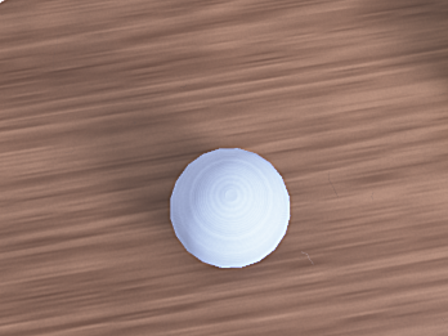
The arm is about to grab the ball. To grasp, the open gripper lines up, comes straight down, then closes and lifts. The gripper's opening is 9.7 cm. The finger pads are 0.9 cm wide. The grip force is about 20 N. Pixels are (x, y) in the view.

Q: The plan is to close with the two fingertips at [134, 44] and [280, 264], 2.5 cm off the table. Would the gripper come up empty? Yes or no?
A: No
